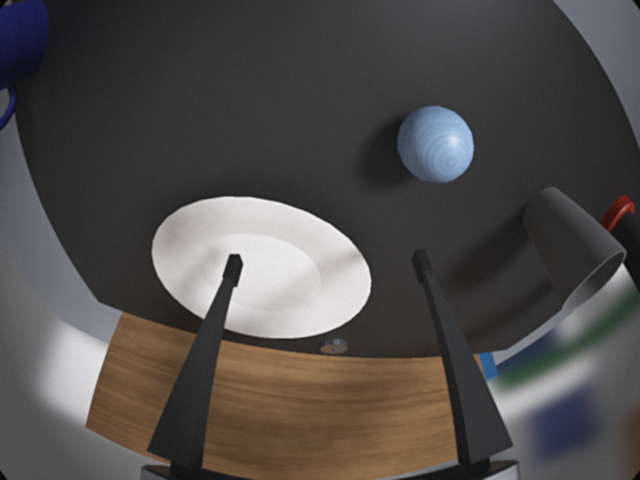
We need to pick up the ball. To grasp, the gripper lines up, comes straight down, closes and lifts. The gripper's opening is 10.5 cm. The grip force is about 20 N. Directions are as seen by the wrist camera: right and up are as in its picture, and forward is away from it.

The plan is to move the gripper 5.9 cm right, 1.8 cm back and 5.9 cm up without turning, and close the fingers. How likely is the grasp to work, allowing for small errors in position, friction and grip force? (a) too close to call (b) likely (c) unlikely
a

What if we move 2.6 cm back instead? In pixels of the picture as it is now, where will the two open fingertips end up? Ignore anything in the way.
[226, 262] and [430, 257]

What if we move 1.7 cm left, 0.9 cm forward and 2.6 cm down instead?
[224, 294] and [382, 294]

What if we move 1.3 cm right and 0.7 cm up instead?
[261, 247] and [431, 243]

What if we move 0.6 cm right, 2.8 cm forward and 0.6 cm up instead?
[261, 248] and [405, 245]
